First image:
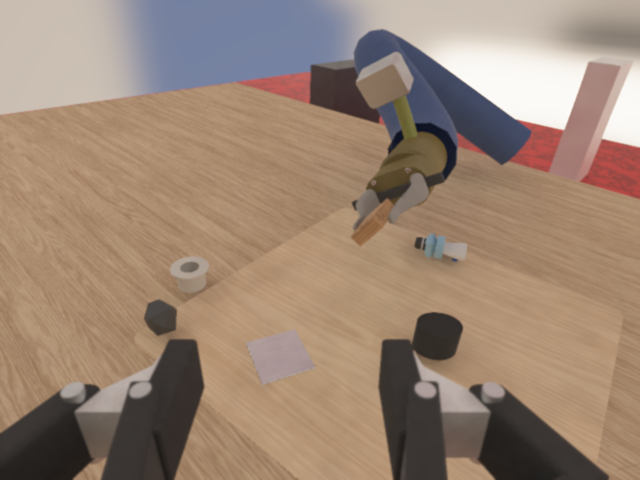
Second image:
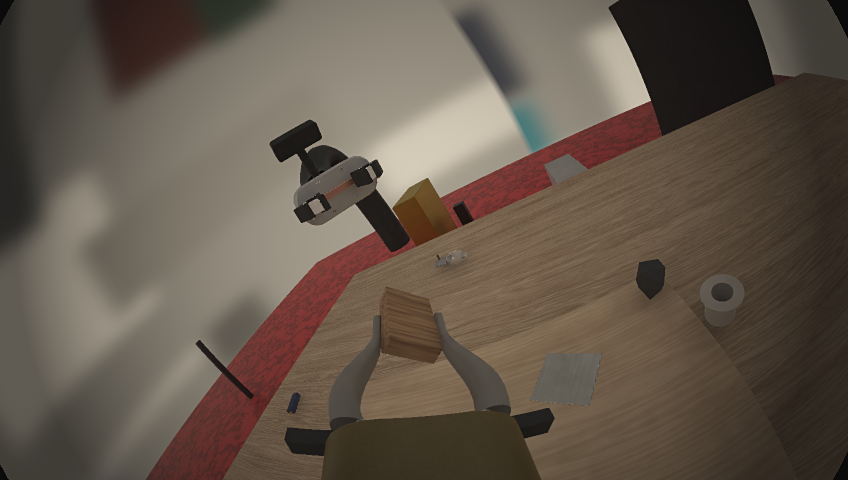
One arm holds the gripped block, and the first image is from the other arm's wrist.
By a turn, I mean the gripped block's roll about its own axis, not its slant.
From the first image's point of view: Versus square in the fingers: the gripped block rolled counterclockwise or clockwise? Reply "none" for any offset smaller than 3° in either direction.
counterclockwise
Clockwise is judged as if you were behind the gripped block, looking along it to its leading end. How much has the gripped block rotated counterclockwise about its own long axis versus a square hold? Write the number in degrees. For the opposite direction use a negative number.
-23
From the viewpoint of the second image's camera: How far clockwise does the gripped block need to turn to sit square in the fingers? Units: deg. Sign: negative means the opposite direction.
-23
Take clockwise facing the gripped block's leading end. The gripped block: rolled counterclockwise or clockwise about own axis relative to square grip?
counterclockwise
